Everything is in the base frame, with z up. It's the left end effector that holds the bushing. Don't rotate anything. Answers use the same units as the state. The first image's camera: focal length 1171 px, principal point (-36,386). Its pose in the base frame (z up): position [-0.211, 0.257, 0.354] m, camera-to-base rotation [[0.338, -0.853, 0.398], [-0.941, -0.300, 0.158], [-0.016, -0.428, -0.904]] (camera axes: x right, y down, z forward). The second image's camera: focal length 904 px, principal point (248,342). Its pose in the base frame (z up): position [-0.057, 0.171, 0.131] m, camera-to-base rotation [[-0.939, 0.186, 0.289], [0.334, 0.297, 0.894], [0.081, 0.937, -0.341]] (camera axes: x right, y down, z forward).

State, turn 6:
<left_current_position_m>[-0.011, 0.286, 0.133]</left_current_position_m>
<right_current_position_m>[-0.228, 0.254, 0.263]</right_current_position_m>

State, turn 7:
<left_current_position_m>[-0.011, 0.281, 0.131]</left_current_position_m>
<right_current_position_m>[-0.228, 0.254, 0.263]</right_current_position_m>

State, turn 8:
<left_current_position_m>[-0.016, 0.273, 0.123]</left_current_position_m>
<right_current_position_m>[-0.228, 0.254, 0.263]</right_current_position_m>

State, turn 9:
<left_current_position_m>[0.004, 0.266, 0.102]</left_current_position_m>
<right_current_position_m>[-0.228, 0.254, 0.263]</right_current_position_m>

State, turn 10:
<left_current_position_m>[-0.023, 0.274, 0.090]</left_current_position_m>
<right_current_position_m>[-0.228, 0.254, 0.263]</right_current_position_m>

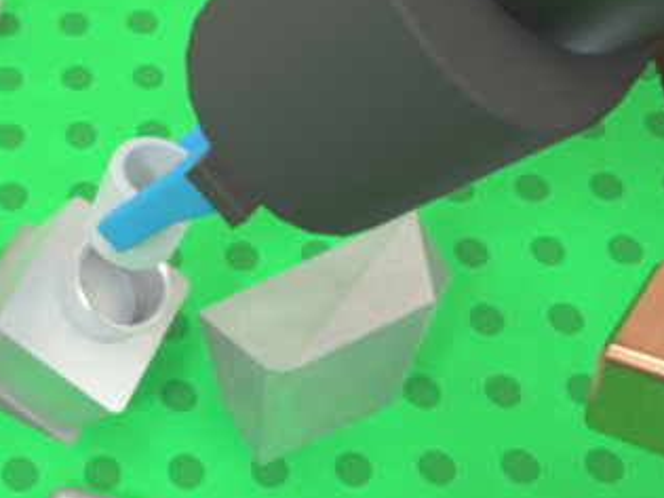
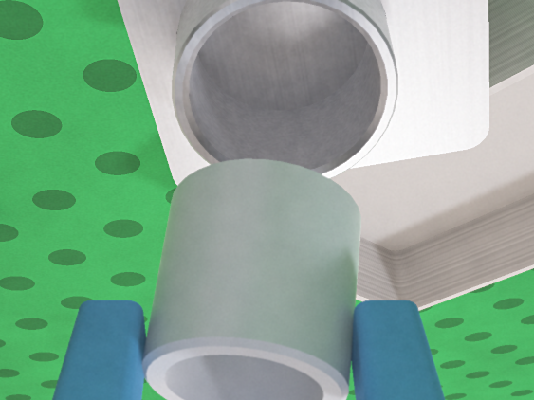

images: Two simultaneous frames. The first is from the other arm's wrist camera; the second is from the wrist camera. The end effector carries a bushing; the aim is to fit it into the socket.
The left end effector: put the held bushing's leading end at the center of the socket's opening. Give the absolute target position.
[-0.028, 0.272, 0.073]
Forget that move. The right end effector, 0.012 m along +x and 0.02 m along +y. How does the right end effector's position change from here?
[0.012, 0.020, 0.000]
